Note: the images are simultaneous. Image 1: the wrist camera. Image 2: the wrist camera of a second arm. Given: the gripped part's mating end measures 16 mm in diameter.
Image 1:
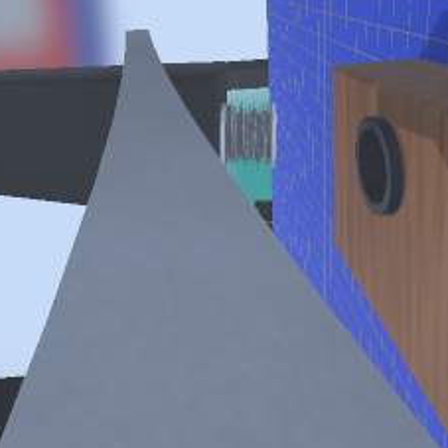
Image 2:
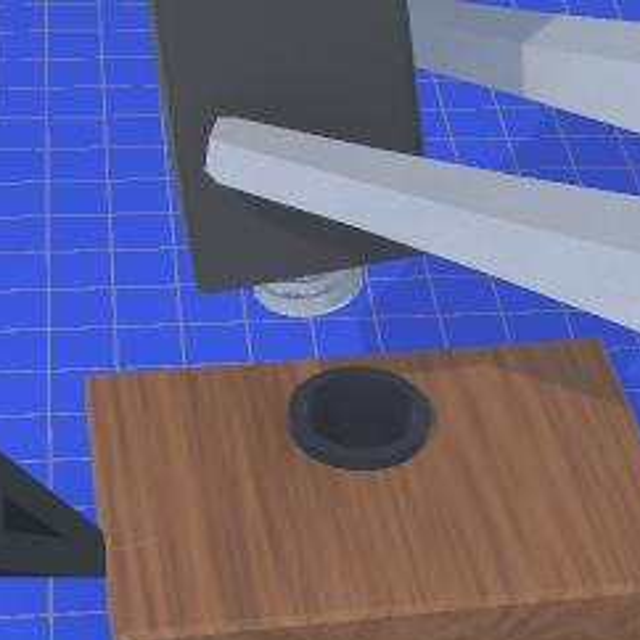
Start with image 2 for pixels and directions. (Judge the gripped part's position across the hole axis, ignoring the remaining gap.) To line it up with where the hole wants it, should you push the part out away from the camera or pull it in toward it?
Pull in
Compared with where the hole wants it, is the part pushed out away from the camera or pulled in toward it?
Pushed out
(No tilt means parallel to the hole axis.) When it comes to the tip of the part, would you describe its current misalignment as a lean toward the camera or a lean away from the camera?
Toward
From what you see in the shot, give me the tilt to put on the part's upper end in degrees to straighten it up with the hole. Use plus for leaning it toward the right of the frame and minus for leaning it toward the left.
8°
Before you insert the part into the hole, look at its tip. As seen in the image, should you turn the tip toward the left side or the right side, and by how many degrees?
The left side, 8 degrees
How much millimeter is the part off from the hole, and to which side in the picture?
8.2 mm to the left
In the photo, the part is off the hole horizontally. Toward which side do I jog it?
The right side
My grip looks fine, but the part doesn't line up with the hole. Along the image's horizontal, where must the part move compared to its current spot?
To the right of it.
